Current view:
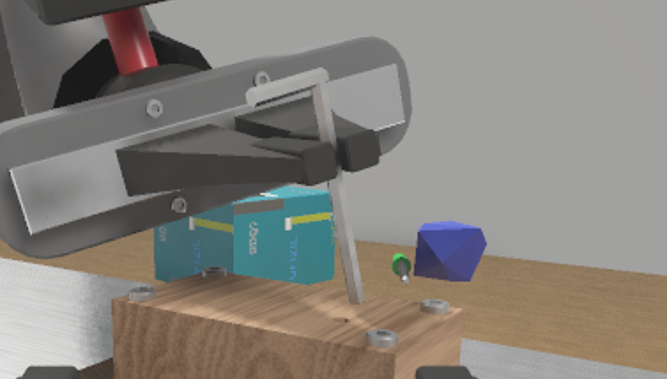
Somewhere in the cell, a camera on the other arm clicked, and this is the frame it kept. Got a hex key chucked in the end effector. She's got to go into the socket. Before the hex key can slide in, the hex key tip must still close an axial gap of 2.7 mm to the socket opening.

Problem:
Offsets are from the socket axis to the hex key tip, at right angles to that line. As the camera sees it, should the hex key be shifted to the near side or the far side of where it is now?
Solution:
the near side
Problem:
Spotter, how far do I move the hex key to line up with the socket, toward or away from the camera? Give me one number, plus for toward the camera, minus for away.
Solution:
+5.9 mm
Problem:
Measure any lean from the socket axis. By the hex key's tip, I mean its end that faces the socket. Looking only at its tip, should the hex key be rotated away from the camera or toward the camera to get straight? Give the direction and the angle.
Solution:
Toward the camera, 7°
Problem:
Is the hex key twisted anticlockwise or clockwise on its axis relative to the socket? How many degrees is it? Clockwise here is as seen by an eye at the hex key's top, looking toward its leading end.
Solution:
Hard to tell from this view: somewhere between 63° clockwise and 12° clockwise. I'd look again from closer, or from another side.
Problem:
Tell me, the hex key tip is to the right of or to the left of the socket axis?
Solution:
Right
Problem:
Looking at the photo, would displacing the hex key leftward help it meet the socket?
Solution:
Yes
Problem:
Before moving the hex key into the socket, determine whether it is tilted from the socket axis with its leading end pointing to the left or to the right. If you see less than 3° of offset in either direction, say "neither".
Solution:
Right
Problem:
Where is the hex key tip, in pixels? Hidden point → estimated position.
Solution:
(357,302)
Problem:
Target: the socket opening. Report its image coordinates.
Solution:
(340,319)
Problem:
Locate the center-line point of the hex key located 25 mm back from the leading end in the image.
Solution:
(338,199)
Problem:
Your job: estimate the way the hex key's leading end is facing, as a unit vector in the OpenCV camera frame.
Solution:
[0.21, 0.92, 0.34]
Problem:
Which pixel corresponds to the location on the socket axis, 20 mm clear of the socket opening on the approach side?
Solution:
(344,232)
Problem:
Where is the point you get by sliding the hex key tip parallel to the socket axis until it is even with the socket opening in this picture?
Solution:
(356,313)
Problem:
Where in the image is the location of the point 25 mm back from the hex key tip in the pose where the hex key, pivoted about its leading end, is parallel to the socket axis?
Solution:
(362,195)
